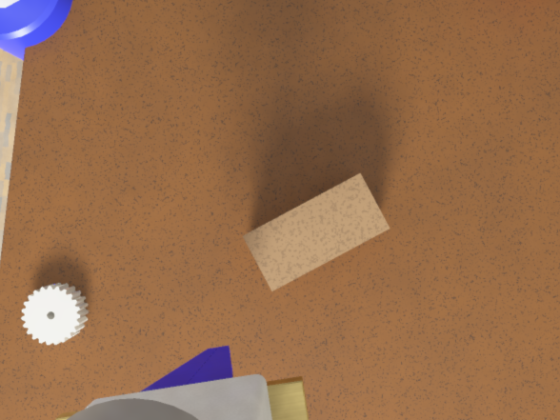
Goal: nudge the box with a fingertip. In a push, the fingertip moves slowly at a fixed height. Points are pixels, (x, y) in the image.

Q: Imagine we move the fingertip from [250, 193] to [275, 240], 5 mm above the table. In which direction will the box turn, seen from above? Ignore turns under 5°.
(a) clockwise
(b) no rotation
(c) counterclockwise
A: c

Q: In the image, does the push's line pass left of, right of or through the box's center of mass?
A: Left of it

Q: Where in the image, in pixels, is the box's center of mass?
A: [314, 230]

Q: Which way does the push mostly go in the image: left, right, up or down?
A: down
